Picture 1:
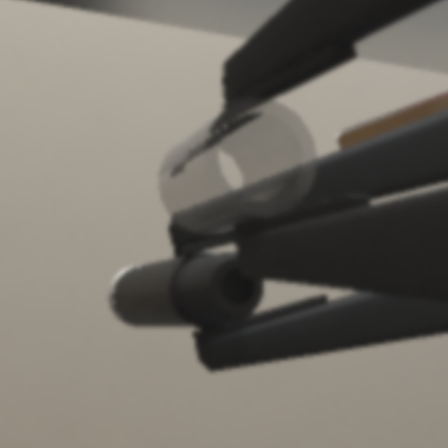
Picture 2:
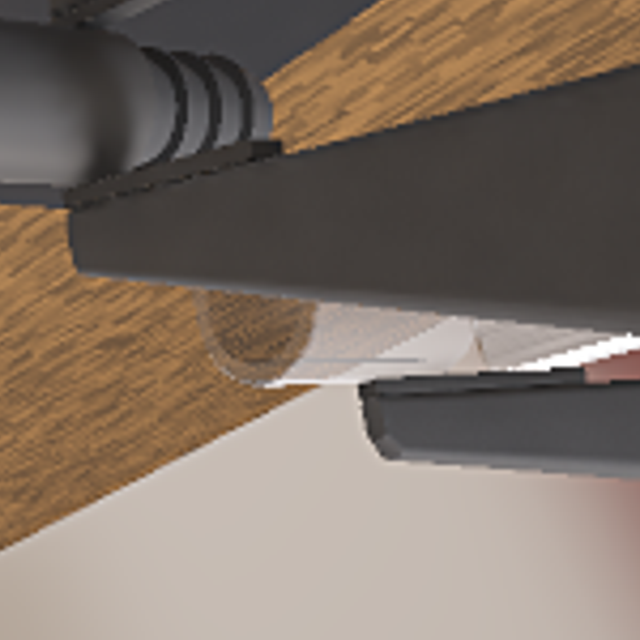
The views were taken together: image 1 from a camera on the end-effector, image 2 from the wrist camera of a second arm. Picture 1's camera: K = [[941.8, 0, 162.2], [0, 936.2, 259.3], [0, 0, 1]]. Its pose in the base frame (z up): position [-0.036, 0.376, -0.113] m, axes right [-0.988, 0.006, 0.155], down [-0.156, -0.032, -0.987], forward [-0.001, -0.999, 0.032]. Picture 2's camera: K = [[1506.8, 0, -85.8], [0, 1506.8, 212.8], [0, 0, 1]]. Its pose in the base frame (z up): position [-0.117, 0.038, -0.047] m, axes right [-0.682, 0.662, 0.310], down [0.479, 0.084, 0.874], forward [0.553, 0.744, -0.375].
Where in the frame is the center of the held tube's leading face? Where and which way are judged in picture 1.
(207, 184)

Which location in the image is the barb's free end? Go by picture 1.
(237, 286)

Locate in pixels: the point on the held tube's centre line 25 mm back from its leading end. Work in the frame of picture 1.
(254, 160)

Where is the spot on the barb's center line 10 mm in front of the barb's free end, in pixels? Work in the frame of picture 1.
(256, 284)

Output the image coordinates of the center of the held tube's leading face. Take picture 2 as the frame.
(252, 300)

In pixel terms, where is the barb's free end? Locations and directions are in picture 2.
(236, 120)

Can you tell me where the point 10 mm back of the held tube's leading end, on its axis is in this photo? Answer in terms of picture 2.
(312, 301)

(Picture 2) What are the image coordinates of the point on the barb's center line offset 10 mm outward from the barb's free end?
(296, 125)

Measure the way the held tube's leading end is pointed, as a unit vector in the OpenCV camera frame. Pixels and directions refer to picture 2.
[-0.84, -0.04, -0.54]

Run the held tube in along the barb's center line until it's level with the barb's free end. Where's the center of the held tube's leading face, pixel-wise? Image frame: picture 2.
(235, 300)

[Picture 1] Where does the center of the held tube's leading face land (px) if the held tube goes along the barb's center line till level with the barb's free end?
(202, 186)

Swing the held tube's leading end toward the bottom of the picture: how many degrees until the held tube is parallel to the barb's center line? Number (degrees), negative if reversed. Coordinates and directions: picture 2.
1

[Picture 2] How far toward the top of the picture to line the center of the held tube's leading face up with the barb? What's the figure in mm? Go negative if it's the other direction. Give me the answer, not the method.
20.8

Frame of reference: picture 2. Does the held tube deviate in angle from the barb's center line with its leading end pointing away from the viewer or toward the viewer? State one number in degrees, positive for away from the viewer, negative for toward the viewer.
1

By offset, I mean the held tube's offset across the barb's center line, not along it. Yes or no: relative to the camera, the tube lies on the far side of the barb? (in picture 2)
No

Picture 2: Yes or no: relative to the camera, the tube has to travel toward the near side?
No
